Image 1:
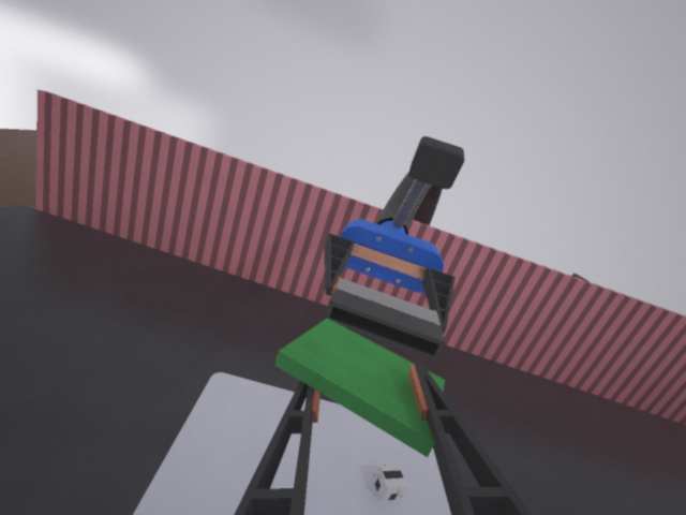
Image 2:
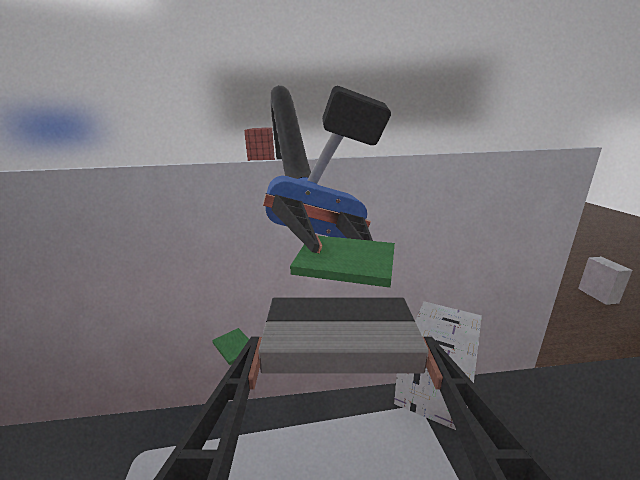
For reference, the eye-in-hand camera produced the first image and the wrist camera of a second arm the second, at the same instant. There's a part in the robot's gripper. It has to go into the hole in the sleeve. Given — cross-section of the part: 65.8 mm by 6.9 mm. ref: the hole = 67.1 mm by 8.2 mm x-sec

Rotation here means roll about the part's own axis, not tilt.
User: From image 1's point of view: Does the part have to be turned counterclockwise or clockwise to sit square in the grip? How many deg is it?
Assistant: Counterclockwise, 21°
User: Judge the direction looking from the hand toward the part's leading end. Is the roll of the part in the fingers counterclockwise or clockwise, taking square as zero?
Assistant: Clockwise
